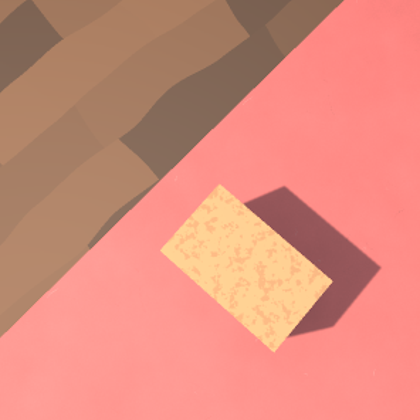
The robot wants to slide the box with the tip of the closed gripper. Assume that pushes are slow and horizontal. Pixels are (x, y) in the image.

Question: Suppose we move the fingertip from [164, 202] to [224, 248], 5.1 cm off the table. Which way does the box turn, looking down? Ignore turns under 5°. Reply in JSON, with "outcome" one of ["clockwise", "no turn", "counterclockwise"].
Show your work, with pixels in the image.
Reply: In the image, it goes mostly right.
The center of mass is at [250, 269].
The push's line passes through the center of mass.
Pushing right, through the center of mass, slides it with almost no turn.
Answer: {"outcome": "no turn"}
